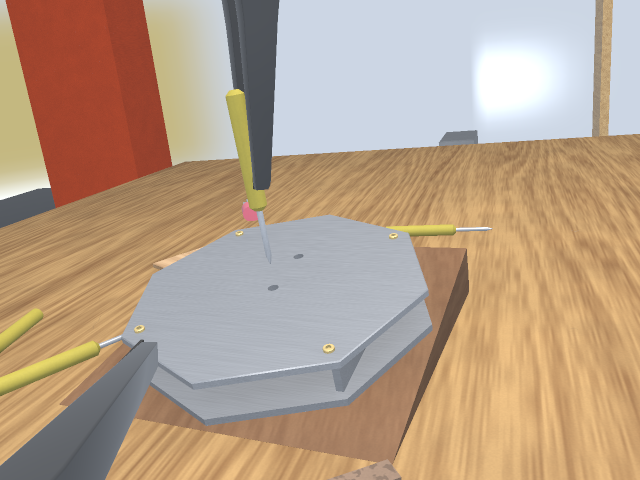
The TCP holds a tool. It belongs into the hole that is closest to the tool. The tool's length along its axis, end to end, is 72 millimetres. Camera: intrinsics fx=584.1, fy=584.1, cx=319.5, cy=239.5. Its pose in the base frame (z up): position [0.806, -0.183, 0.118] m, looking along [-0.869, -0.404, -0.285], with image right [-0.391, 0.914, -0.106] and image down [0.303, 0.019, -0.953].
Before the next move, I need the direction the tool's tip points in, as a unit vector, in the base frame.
[-0.04, 0.06, -1.00]
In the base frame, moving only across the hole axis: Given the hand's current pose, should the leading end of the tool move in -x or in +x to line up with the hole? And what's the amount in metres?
+x, 0.0031 m
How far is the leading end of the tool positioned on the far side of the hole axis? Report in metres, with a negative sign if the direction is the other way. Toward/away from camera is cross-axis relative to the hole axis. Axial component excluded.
+0.0028
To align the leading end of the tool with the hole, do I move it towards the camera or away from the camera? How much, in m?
Towards, 0.0028 m
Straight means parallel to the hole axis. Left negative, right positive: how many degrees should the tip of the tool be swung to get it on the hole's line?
2°
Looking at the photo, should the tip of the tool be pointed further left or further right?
It should be pointed further right.
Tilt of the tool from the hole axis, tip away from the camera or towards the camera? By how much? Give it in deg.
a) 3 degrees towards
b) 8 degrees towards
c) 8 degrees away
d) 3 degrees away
b
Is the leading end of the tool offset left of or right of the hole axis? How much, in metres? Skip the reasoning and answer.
Right, 0.0013 m
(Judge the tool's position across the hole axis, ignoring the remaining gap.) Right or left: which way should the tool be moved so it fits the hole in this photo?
left
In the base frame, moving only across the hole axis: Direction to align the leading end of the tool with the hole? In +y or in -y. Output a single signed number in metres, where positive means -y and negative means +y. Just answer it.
-0.0004
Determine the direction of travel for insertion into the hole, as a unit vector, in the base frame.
[-0.18, 0.00, -0.98]
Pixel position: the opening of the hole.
[273, 287]
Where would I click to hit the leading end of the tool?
[270, 263]
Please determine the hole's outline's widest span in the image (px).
11 px
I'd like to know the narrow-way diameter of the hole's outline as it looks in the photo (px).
5 px
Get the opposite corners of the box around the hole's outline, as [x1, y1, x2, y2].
[267, 284, 278, 290]
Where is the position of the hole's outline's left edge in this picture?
[267, 289]
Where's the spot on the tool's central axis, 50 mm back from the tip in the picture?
[245, 146]
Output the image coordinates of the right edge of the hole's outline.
[278, 286]
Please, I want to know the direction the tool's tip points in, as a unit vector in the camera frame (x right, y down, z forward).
[0.17, 0.94, 0.30]
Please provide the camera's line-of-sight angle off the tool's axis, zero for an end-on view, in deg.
71 degrees
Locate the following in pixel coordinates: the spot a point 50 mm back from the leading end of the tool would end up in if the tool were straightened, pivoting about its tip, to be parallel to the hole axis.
[243, 151]
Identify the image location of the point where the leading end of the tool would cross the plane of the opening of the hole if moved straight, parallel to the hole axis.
[275, 283]
